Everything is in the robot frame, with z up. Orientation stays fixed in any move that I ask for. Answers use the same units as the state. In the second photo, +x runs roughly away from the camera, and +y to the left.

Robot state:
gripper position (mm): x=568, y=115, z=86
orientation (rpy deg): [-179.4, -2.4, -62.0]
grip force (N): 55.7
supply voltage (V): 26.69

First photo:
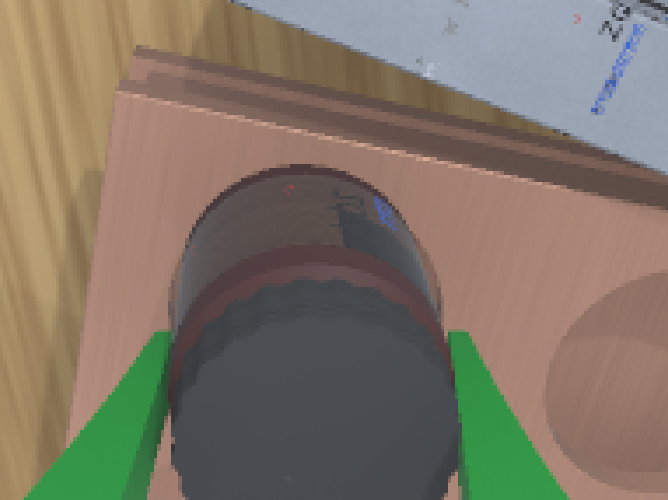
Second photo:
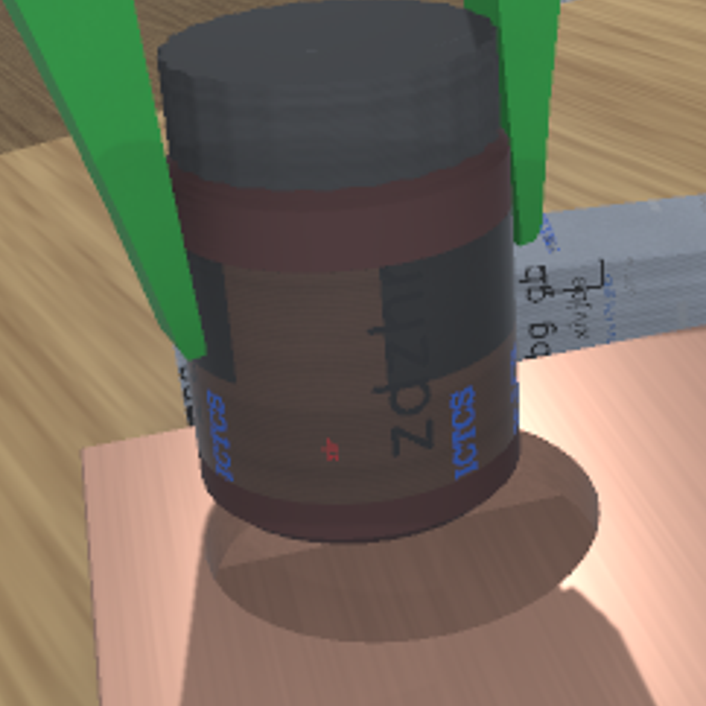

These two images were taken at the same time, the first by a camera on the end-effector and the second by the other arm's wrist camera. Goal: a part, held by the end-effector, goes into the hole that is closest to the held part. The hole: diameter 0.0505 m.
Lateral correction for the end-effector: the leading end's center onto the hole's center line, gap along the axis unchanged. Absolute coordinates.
x=560, y=110, z=86
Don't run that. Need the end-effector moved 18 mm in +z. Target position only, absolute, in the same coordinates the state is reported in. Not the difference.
x=568, y=115, z=104
